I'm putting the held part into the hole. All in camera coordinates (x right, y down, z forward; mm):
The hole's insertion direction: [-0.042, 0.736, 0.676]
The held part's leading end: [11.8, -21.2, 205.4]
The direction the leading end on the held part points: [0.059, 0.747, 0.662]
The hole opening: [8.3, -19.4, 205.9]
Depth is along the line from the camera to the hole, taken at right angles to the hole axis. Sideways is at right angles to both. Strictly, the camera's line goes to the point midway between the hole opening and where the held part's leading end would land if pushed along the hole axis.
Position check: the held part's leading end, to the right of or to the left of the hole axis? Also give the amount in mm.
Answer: 3.3 mm right
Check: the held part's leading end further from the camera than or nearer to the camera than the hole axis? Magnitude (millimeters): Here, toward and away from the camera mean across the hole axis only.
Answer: 1.2 mm further
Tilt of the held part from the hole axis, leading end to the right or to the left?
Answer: Right
